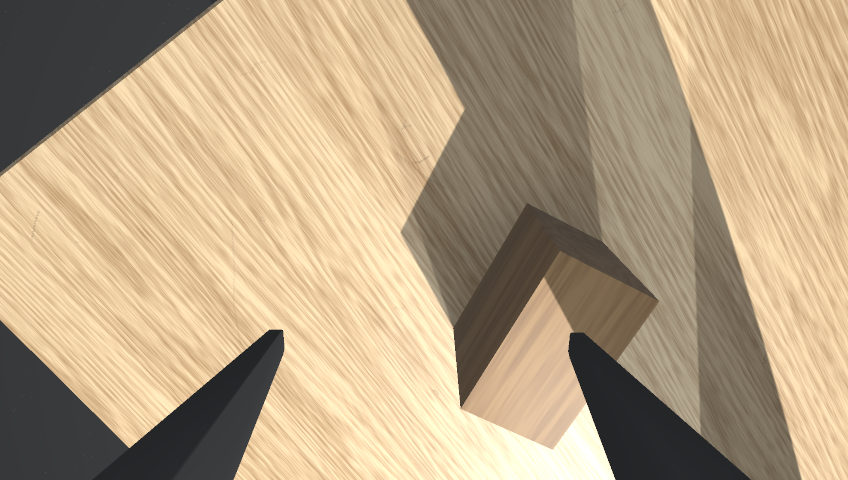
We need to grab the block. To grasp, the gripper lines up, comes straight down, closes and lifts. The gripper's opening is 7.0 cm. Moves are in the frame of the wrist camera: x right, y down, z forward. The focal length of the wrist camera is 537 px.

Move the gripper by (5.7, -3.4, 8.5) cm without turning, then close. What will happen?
It slips out as the fingers close.
